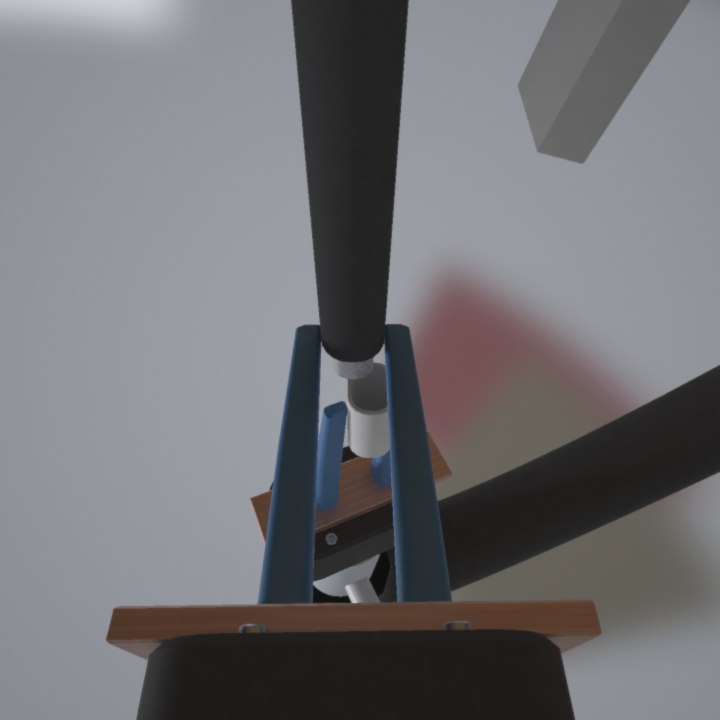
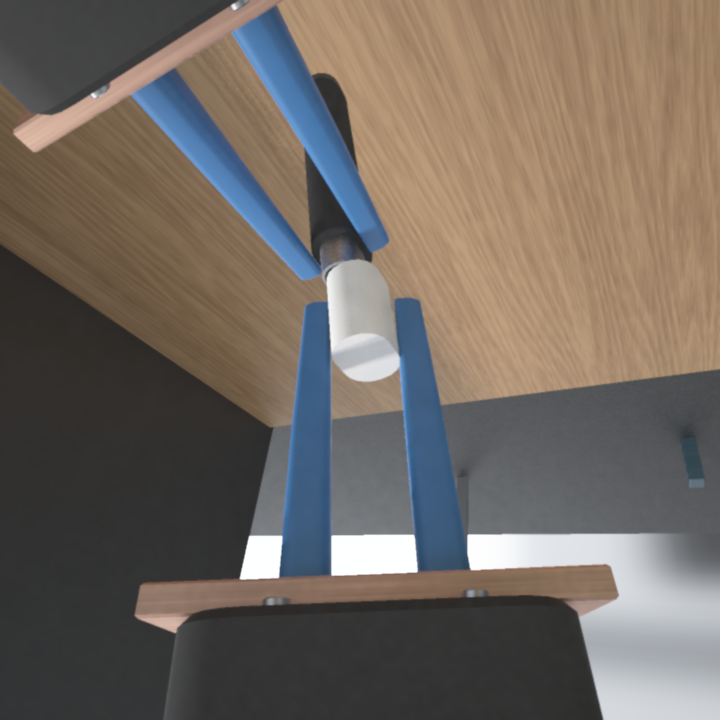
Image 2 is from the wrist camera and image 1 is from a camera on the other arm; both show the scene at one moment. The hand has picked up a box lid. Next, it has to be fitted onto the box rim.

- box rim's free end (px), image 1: (353, 355)
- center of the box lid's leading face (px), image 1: (371, 387)
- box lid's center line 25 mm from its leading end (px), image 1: (370, 429)
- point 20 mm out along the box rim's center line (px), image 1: (353, 391)
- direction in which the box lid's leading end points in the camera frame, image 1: [0.00, -0.62, -0.79]
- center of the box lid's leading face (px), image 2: (357, 285)
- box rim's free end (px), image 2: (345, 280)
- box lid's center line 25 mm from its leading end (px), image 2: (365, 352)
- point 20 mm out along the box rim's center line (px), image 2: (351, 330)
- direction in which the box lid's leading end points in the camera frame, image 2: [-0.08, -0.78, 0.62]
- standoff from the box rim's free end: 9.2 mm
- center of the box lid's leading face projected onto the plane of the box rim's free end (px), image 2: (354, 263)
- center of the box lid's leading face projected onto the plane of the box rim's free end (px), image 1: (372, 370)
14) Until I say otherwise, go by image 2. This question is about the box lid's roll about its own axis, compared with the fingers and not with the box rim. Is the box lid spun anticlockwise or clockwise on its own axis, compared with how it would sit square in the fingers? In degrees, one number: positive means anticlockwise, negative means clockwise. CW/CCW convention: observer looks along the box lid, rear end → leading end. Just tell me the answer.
24
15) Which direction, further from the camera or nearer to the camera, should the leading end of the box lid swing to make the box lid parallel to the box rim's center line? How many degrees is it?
nearer, 2°
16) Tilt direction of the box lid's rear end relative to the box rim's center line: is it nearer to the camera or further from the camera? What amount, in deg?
nearer, 2°
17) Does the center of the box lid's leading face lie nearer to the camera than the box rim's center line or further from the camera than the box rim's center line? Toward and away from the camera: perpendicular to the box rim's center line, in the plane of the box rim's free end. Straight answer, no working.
nearer
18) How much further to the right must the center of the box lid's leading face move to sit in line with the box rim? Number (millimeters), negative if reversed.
-3.5
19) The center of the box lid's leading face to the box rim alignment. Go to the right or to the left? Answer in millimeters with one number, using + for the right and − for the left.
-3.5
